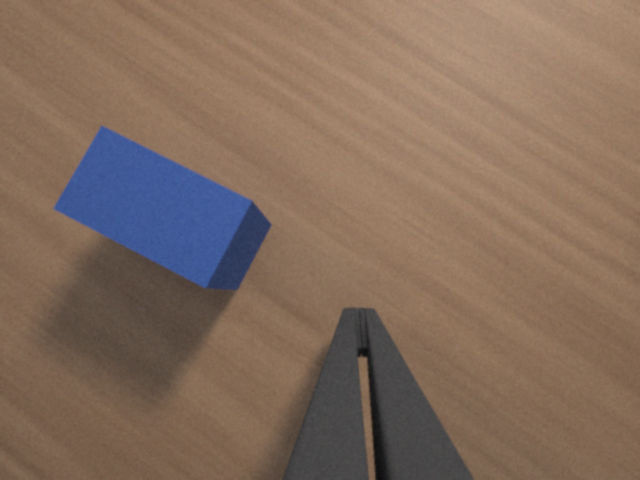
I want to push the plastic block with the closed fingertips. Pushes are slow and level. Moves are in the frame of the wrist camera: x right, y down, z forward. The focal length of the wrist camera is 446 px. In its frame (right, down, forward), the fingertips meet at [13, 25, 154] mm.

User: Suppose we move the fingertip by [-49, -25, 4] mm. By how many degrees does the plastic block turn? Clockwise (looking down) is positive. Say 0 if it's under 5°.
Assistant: 0

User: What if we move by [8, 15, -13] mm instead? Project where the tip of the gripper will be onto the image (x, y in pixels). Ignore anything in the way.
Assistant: [387, 365]

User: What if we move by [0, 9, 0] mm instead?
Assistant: [358, 338]
